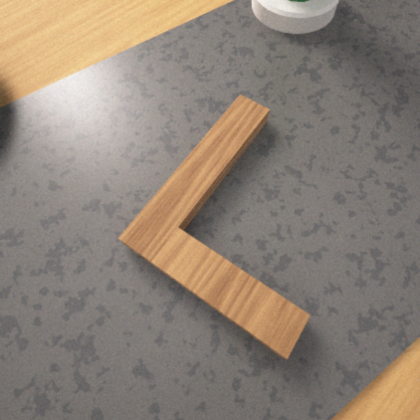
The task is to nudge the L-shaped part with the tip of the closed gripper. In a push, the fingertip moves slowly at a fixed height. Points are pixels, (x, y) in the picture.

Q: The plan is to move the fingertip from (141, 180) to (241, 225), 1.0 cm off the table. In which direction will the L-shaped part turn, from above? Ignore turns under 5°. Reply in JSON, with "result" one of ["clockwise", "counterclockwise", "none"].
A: {"result": "none"}

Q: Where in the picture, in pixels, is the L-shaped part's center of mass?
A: (211, 214)

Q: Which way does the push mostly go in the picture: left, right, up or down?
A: right
